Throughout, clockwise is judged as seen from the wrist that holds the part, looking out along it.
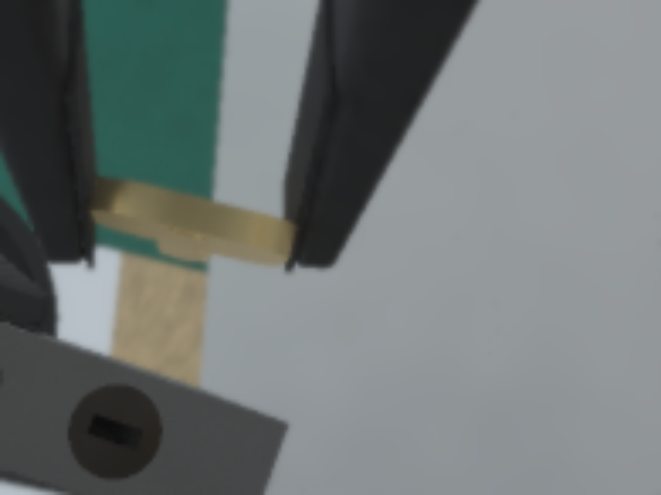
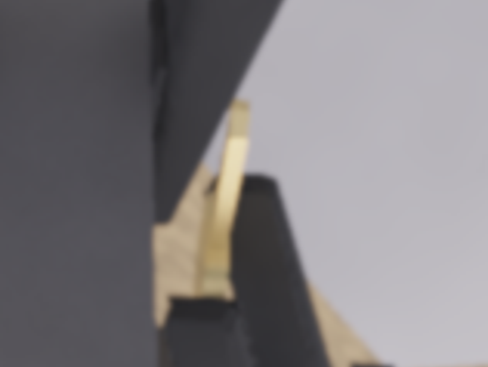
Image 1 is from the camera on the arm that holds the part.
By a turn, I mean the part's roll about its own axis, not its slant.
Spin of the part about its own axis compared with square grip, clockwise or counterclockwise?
clockwise
